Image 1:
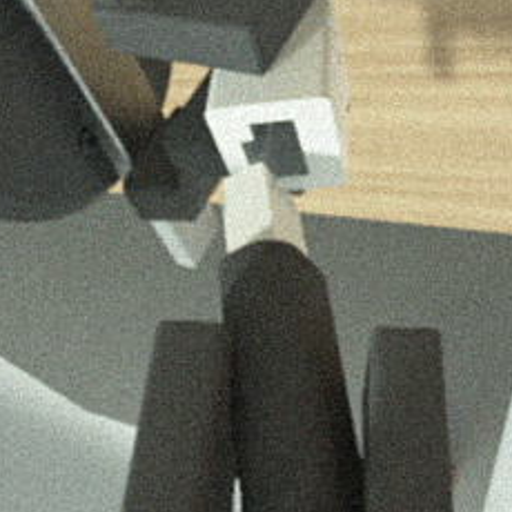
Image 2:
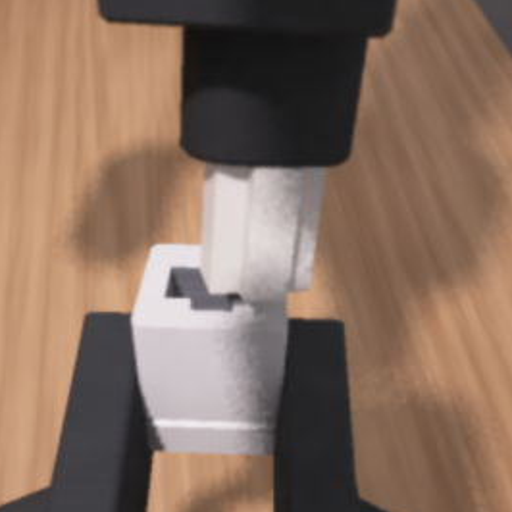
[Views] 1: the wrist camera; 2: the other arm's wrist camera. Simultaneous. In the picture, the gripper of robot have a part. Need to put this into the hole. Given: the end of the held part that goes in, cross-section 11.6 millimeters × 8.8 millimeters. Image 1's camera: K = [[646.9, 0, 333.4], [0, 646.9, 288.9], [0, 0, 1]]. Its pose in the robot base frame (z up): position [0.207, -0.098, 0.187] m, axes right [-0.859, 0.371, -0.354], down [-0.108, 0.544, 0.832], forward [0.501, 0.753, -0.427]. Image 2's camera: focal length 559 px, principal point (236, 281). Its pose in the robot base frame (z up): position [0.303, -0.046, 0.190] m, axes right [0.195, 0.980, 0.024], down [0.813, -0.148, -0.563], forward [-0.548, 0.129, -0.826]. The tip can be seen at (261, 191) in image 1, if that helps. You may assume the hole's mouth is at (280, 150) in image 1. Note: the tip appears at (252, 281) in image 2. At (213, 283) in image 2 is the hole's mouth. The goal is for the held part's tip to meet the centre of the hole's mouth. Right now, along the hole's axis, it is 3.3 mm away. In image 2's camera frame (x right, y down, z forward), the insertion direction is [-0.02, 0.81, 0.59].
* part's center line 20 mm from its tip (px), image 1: (278, 303)
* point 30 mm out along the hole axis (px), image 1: (263, 329)
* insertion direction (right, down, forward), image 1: [0.02, -0.85, 0.52]
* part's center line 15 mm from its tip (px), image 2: (264, 154)
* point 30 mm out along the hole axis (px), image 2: (211, 29)
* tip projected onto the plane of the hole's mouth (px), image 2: (252, 302)
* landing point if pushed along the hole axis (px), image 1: (263, 174)
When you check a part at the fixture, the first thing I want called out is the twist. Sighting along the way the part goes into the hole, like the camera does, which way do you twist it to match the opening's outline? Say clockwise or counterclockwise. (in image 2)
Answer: clockwise
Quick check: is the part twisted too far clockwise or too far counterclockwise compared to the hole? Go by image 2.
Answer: counterclockwise
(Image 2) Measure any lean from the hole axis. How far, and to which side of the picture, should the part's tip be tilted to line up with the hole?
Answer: 3° to the right
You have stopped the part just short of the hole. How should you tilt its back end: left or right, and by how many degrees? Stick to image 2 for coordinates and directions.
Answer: Left, 3°
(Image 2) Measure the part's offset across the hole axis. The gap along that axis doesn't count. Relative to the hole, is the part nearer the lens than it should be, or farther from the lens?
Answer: Nearer
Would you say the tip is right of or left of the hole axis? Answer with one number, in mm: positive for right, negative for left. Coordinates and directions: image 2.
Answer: 4.8
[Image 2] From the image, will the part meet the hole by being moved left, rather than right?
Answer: Yes
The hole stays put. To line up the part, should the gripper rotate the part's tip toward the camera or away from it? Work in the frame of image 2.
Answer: Rotate the tip 11° away from the camera.
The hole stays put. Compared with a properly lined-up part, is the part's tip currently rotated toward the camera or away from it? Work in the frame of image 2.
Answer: The tip is rotated 11° toward the camera.
